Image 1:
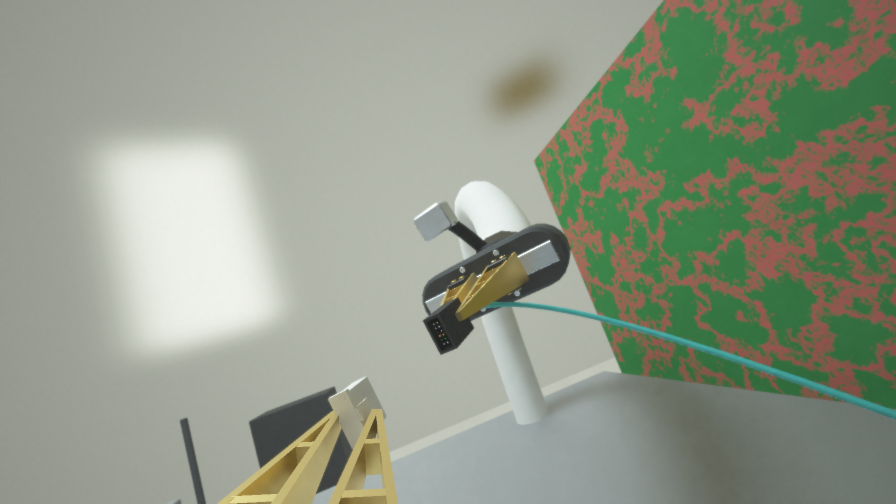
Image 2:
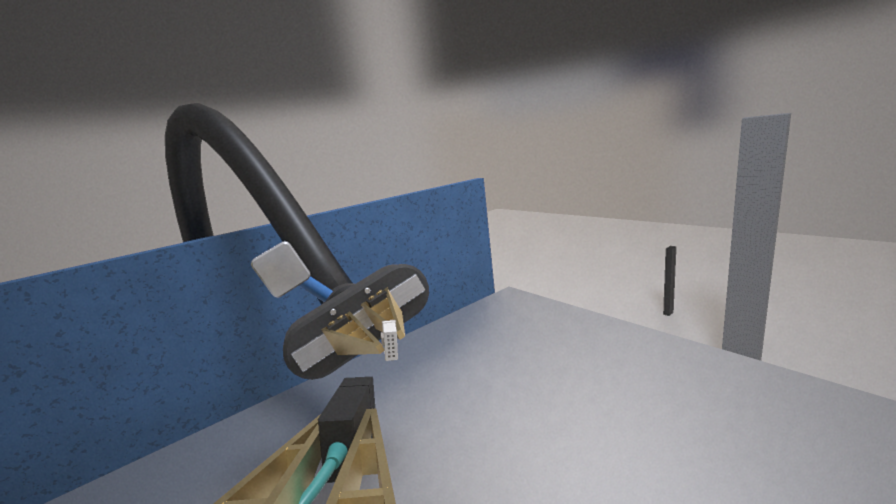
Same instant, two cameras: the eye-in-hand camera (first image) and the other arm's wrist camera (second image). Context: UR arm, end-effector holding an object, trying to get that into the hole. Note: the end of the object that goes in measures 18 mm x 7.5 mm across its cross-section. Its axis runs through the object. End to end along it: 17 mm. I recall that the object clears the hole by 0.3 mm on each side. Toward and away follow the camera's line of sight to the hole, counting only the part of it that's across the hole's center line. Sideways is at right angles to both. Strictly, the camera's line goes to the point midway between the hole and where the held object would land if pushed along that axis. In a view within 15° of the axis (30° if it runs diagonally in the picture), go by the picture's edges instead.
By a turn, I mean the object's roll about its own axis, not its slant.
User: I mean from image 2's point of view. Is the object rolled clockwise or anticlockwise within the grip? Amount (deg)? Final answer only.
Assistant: 26 degrees clockwise
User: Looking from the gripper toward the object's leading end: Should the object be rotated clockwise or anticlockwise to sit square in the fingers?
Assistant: clockwise
